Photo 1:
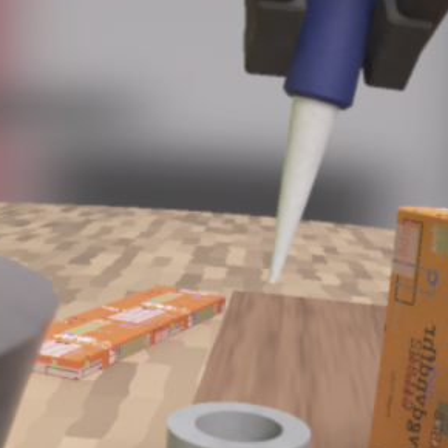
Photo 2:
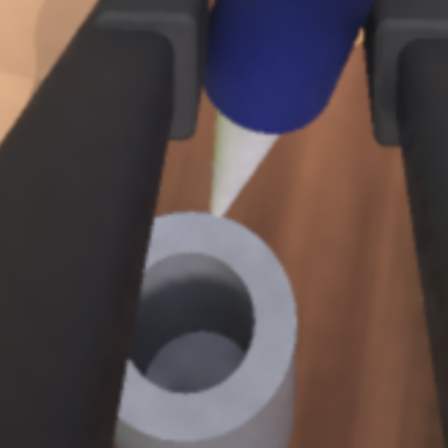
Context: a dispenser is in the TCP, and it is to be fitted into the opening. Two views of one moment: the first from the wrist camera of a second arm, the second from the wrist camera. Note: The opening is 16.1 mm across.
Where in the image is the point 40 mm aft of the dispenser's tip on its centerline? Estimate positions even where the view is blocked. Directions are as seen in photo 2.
[279, 34]

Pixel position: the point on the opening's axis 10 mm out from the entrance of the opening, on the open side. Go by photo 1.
[243, 372]

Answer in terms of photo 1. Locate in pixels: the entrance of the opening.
[238, 425]

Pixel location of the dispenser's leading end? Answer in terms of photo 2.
[217, 209]

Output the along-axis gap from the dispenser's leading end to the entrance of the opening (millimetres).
25.7 mm

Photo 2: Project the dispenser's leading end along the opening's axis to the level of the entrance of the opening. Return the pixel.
[225, 287]

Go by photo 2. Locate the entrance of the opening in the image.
[188, 320]

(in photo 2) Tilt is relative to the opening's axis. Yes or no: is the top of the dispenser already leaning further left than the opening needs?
no

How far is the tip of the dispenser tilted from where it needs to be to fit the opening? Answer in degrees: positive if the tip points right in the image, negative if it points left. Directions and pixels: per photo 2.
-10°

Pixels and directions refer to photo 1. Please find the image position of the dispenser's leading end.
[272, 282]

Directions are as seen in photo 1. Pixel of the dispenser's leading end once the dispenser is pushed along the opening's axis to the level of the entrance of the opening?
[259, 419]

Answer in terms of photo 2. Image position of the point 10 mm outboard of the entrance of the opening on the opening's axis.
[183, 293]

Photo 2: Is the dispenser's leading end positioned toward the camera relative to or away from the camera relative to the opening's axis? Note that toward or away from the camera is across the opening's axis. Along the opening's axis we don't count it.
away

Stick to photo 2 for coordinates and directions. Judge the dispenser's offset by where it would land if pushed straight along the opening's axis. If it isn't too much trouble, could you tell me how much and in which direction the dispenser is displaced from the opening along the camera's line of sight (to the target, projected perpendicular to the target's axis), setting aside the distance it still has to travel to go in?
3.1 mm away from the camera

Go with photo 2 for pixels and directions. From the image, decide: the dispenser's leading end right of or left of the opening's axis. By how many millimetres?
right, 5.0 mm

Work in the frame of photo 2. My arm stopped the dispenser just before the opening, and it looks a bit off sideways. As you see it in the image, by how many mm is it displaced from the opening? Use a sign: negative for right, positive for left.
-5.0 mm
